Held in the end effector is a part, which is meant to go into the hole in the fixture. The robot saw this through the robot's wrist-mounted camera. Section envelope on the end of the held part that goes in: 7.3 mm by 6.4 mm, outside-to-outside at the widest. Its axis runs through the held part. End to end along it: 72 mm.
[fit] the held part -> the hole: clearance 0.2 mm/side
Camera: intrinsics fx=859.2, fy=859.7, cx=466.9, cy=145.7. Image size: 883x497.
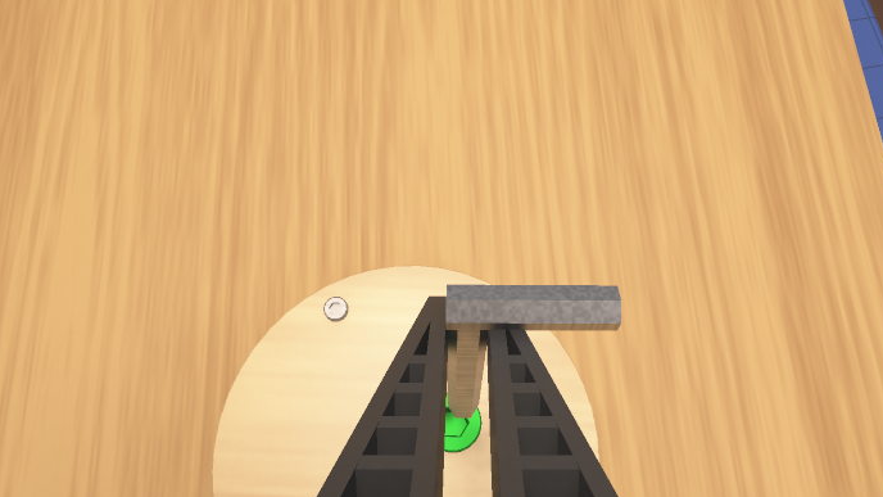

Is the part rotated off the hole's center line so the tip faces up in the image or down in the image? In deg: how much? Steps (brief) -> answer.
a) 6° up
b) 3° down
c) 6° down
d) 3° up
Tip at (463, 404)
50 mm back along its center line: (467, 341)
If it were straight, that would be at (461, 368)
The difference has a component of 27.9 px up in the image
At about 5.67 px/mm, that's 27.9 / 5.67 = 4.9 mm
Its back end leans asin(4.9 / 50) = 6° that way, so its tip points down in the image
So: c
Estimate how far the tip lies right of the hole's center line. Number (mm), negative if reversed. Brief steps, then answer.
Tip at (463, 404), hole at (452, 421)
Gap along the axis ≈ 25.7 mm
Pushed straight in, it lands at (463, 417)
Its miss has a component of 10.6 px right
Scale that way ≈ 3.88 px/mm
Offset = 10.6 / 3.88 = 2.7 mm
So: 2.7
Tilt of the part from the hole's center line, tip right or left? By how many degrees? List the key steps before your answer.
Tip at (463, 404)
50 mm back along its center line: (467, 341)
If it were straight, that would be at (461, 368)
The difference has a component of 5.2 px right
At about 5.6 px/mm, that's 5.2 / 5.6 = 0.9 mm
Its back end leans asin(0.9 / 50) = 1° that way, so its tip points left
So: left, 1°
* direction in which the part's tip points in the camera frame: [-0.02, 0.49, 0.87]
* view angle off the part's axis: 13°
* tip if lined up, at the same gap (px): (451, 409)
